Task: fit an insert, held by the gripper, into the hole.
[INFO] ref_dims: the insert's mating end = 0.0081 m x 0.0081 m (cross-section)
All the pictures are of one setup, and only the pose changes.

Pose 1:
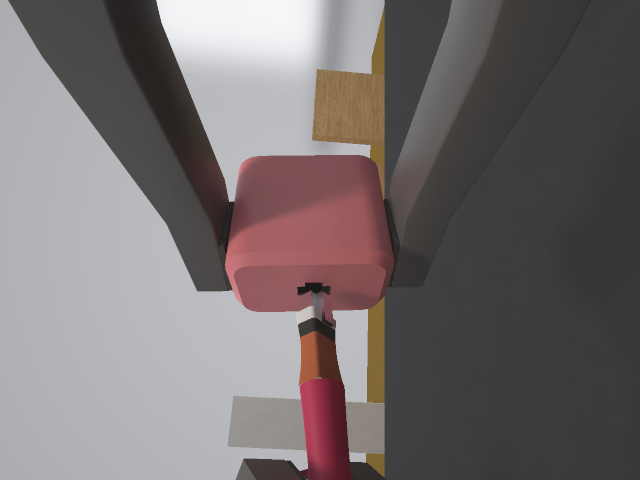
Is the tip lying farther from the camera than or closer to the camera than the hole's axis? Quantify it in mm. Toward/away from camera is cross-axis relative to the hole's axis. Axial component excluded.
0.0 mm
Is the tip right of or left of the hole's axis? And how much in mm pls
0.0 mm
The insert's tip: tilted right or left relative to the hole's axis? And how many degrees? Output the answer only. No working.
Left, 3.2°
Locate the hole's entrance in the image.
(314, 290)

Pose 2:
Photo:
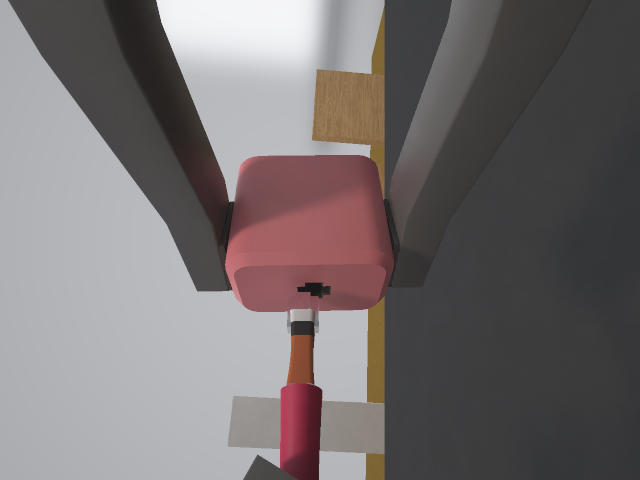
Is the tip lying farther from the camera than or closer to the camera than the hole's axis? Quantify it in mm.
Closer, 0.2 mm
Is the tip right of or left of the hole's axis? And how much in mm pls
Left, 2.8 mm
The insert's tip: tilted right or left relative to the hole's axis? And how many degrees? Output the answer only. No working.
Right, 1.5°
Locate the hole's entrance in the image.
(314, 290)

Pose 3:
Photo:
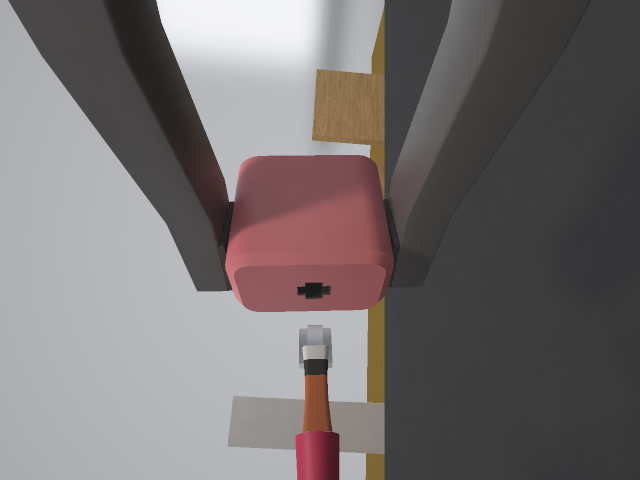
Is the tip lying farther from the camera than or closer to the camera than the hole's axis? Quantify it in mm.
0.0 mm
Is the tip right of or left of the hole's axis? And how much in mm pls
0.0 mm
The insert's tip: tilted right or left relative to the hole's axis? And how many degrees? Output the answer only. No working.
0.0°
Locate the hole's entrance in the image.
(314, 290)

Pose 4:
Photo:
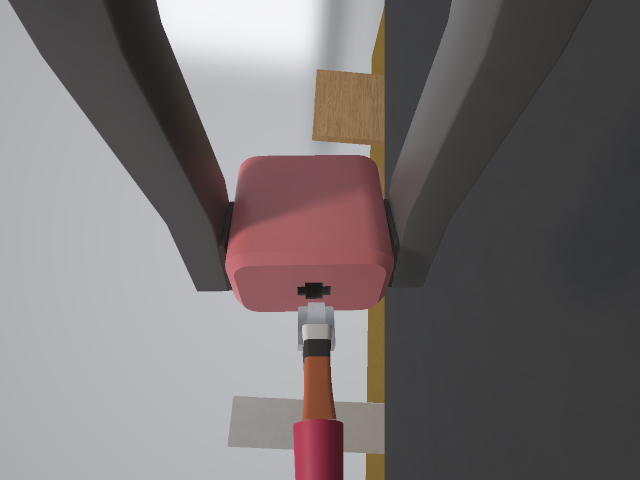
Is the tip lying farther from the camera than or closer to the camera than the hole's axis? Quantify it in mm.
Closer, 12.3 mm
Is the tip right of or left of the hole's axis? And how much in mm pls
Right, 0.2 mm
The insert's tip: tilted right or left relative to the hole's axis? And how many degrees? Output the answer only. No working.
0.0°
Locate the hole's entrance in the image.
(314, 290)

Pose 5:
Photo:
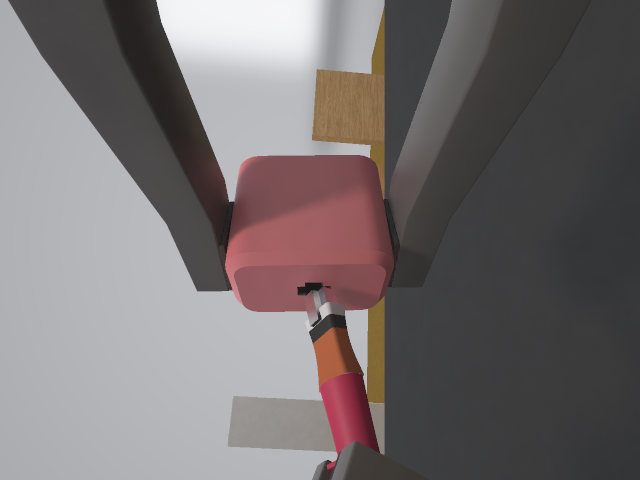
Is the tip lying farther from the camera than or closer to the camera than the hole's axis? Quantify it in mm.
Closer, 0.2 mm
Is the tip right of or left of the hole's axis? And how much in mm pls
Right, 1.5 mm
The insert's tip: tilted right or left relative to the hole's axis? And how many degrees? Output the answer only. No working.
Left, 10.2°
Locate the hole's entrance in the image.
(314, 290)

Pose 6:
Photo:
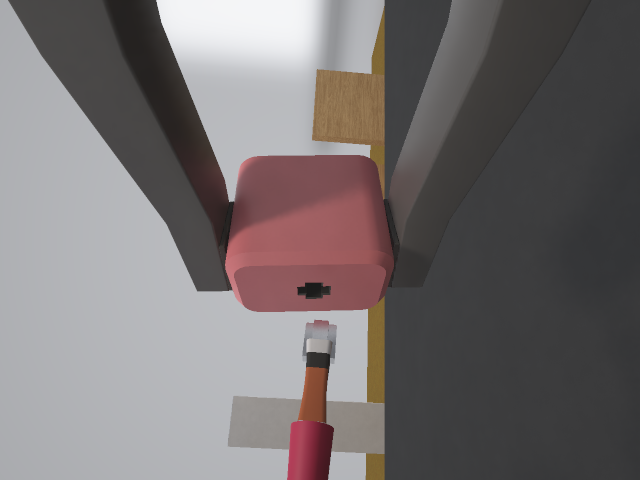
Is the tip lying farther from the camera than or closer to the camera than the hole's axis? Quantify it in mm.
Farther, 1.6 mm
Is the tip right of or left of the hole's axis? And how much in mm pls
Right, 1.7 mm
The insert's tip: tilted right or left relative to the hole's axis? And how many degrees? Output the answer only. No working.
Right, 6.7°
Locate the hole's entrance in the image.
(314, 290)

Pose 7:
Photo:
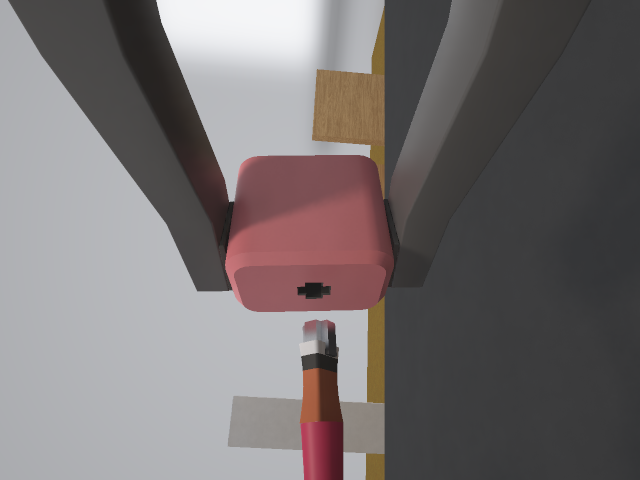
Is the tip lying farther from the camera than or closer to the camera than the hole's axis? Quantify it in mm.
Farther, 3.7 mm
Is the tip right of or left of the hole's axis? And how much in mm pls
Right, 1.0 mm
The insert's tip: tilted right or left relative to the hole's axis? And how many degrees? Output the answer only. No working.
Left, 0.3°
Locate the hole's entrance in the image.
(314, 290)

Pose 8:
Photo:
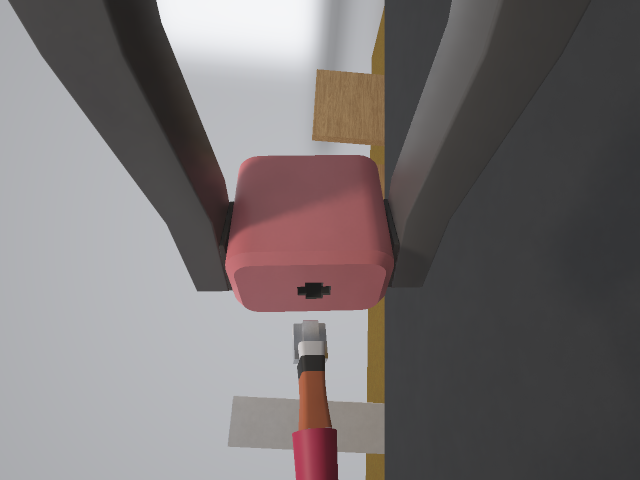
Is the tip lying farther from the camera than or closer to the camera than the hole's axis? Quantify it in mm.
Closer, 2.0 mm
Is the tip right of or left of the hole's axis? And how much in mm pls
Left, 1.7 mm
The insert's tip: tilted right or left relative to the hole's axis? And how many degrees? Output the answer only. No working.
Left, 2.4°
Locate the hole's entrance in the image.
(314, 290)
